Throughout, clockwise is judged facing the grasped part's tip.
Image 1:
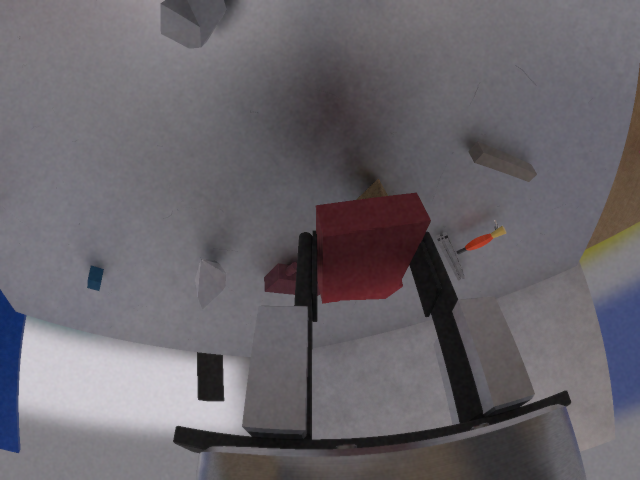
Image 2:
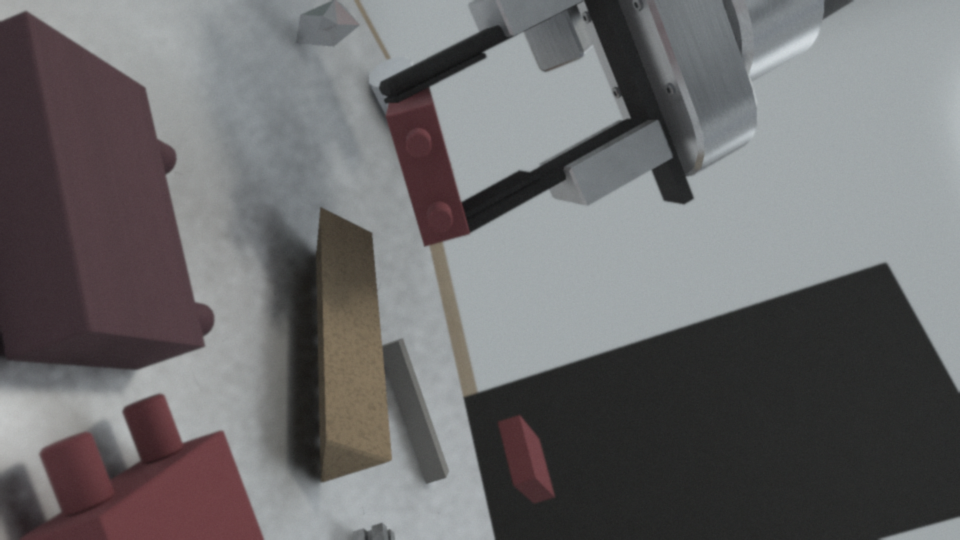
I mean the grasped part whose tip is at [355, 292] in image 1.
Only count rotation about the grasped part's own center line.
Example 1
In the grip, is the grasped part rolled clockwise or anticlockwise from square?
Clockwise
